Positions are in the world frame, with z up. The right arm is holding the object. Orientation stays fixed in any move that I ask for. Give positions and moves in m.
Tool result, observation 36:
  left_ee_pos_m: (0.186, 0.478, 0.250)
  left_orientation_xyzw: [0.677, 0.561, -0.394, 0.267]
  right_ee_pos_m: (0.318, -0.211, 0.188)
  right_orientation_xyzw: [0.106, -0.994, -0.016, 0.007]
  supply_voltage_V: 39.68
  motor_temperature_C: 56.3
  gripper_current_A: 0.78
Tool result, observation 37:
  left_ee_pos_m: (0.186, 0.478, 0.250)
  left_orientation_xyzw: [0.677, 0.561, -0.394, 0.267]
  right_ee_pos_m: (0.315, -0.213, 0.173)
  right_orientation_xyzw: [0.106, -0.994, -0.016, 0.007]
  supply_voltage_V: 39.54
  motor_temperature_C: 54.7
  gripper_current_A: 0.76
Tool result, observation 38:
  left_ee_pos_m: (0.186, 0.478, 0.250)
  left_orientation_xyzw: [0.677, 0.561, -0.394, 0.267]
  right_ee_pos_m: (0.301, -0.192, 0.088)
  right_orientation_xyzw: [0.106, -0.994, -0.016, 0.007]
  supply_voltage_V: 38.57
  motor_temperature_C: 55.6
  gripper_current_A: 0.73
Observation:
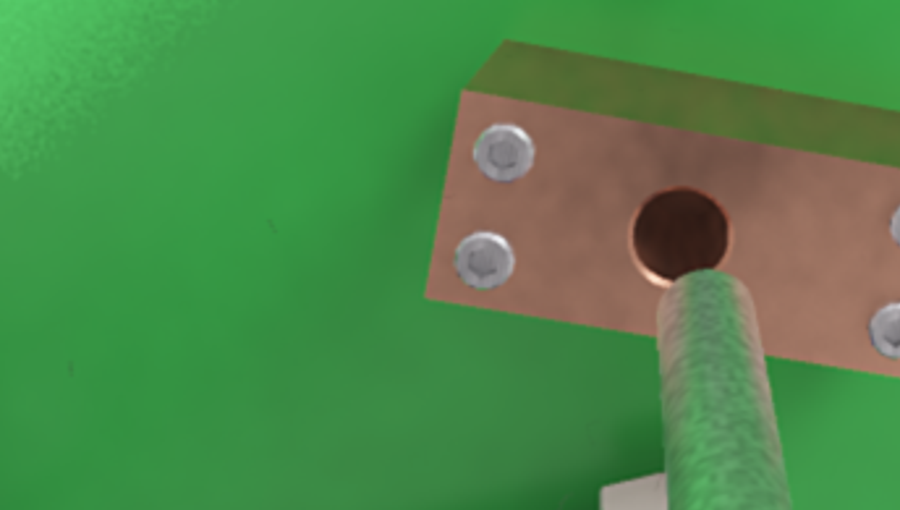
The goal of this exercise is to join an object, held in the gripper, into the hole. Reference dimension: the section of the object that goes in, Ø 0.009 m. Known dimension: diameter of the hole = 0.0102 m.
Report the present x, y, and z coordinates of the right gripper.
(0.301, -0.192, 0.088)
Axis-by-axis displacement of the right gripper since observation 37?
(-0.014, 0.021, -0.085)
